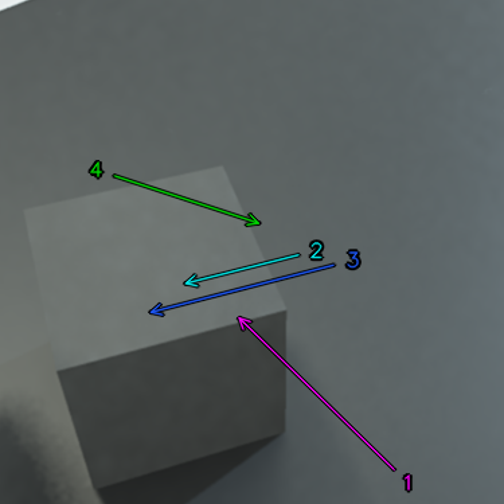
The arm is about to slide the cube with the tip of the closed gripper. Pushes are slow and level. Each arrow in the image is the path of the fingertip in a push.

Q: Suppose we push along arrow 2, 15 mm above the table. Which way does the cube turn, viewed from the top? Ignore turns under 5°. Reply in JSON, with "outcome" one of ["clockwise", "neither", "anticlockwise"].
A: {"outcome": "anticlockwise"}
